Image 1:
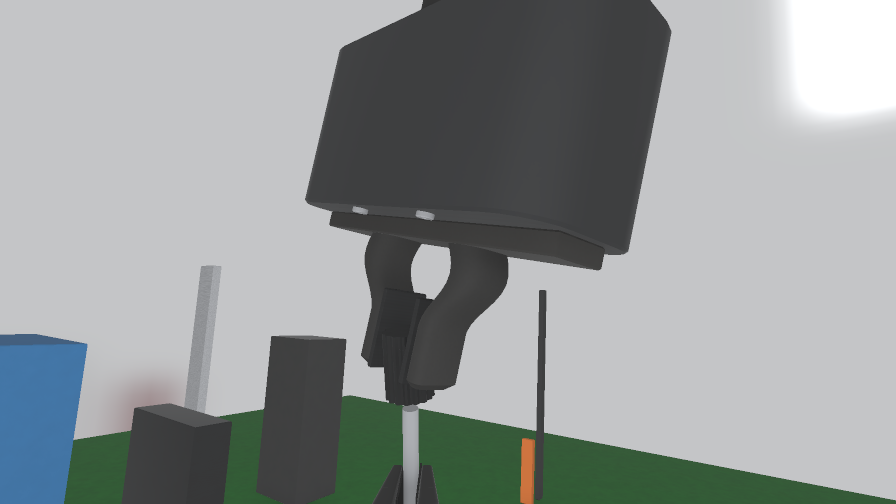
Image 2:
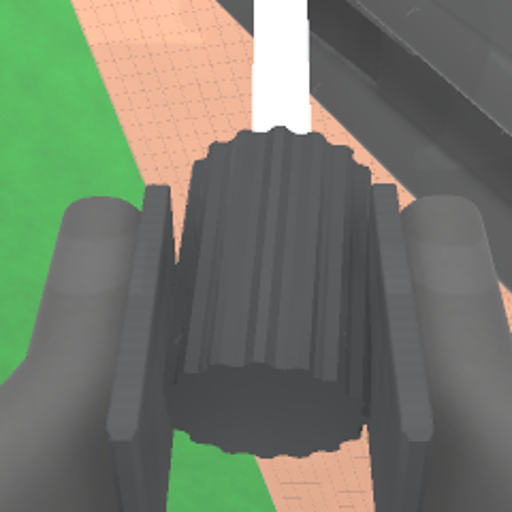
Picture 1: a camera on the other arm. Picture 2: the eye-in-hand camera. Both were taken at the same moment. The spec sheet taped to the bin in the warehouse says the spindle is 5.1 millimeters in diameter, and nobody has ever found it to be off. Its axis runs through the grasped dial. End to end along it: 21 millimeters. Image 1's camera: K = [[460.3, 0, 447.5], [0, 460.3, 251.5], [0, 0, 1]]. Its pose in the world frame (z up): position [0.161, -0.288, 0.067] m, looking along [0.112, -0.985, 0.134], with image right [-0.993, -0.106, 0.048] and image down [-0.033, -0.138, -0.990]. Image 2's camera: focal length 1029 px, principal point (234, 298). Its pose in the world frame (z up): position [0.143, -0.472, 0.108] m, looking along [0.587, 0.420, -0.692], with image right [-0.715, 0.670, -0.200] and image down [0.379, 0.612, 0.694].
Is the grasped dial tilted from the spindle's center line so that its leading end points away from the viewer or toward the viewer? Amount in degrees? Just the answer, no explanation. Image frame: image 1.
Toward, 3°
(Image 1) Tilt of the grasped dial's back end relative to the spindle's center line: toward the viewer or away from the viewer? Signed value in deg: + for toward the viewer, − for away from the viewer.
-3
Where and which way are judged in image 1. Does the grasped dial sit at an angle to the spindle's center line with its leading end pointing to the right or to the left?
Right
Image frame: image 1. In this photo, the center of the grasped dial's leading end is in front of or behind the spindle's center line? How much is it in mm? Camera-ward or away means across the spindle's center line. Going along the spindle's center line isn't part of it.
0 mm
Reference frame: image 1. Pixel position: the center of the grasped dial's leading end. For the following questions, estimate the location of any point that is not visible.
(410, 395)
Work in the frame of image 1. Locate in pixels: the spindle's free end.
(410, 408)
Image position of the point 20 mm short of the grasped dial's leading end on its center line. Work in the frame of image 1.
(406, 334)
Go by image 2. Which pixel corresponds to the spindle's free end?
(281, 151)
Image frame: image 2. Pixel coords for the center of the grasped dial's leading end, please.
(281, 189)
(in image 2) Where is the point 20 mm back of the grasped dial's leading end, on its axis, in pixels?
(263, 400)
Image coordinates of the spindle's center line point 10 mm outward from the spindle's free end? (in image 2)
(281, 244)
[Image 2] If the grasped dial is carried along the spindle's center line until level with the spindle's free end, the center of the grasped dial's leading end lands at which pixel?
(281, 151)
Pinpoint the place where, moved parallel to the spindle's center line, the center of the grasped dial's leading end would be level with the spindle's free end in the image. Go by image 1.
(410, 408)
